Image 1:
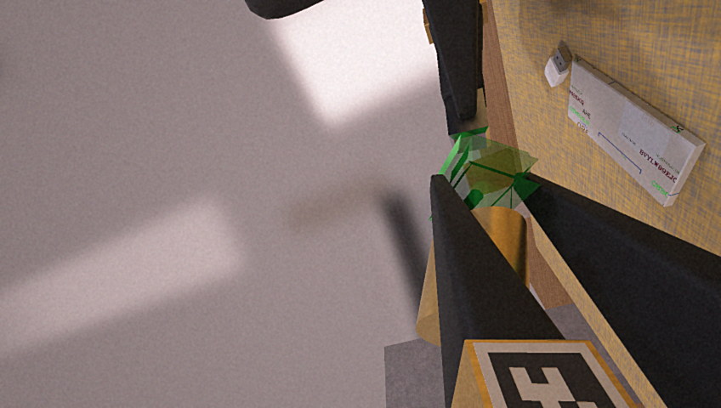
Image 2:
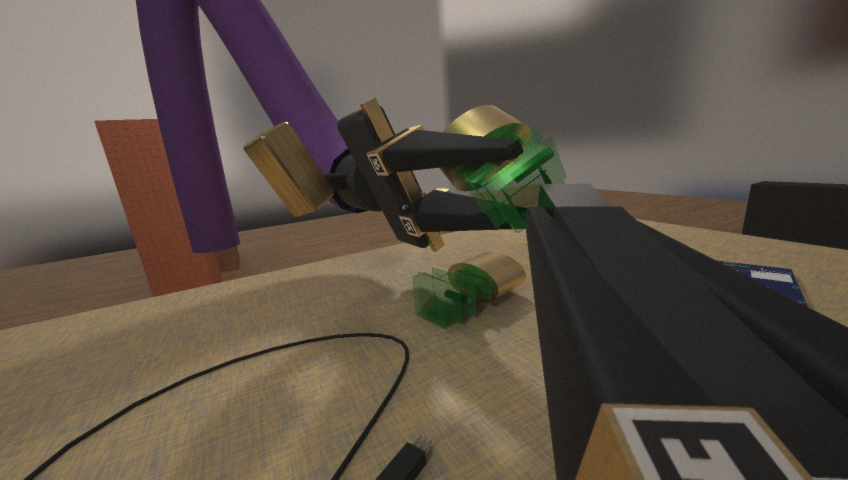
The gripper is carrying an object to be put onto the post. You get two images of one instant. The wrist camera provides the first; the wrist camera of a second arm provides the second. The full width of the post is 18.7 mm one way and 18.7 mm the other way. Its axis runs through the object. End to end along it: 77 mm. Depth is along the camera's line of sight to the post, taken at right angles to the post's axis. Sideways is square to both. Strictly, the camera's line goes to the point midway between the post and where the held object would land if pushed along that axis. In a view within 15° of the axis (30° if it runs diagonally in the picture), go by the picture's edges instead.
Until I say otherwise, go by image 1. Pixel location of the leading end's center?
[479, 165]
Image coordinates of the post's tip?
[470, 143]
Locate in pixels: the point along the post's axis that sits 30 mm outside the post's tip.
[478, 198]
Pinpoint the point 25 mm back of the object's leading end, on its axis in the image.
[476, 206]
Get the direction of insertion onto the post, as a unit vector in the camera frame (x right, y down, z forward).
[0.00, -0.94, 0.34]
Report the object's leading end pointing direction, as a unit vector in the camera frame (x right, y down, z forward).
[0.28, -0.78, 0.56]
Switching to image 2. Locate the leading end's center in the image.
[533, 195]
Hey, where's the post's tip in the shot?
[559, 204]
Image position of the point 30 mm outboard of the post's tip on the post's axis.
[542, 179]
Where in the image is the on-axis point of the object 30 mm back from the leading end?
[502, 168]
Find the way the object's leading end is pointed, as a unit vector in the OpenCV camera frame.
[0.31, 0.59, -0.75]
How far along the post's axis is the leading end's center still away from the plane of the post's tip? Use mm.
16 mm
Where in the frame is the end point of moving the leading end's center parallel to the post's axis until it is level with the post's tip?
[542, 210]
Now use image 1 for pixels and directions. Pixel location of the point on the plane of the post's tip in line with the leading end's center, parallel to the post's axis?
[475, 135]
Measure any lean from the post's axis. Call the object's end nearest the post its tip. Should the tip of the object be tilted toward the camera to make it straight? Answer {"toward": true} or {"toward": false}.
{"toward": true}
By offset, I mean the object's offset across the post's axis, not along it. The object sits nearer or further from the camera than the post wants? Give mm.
Nearer, 7 mm.
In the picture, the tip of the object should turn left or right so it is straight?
left
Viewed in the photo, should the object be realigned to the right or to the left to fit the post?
Left
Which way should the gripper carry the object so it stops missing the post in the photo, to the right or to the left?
It should carry it to the left.
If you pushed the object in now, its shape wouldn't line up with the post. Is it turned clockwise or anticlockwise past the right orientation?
It's turned clockwise past it.
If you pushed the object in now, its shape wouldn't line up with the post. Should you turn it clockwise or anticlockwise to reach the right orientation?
Turn it anticlockwise.
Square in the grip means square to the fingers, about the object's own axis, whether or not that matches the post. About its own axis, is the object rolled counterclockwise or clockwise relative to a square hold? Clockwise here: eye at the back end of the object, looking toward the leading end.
Clockwise
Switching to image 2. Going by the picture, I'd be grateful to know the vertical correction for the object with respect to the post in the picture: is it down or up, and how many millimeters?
Up, 3 mm
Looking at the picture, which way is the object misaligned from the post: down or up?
Down
